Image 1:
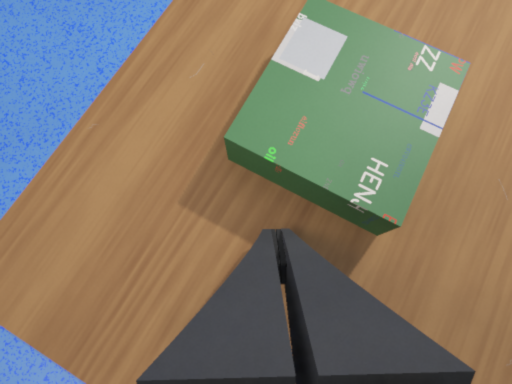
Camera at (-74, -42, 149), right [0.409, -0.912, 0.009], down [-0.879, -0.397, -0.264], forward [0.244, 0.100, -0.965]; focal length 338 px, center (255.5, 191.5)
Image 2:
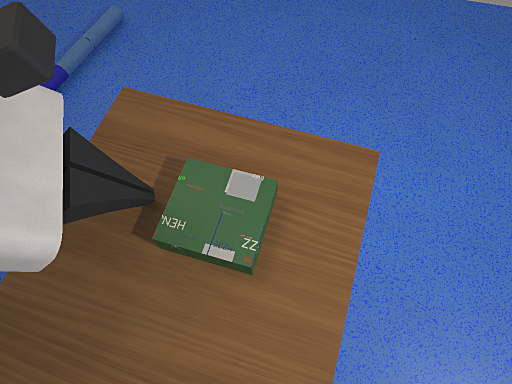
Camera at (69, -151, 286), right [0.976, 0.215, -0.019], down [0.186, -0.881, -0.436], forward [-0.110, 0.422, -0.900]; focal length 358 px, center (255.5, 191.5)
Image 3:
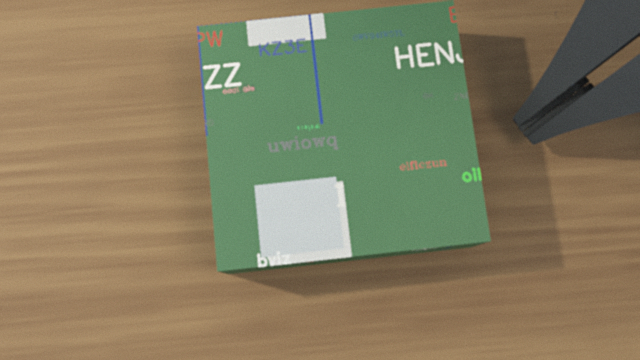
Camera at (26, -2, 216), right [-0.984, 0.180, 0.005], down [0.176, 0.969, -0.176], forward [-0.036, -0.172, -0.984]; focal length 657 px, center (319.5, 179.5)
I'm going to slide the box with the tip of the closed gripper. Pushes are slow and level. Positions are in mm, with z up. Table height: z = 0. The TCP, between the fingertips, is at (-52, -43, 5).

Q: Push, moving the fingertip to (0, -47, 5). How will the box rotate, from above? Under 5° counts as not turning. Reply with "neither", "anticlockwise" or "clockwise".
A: neither
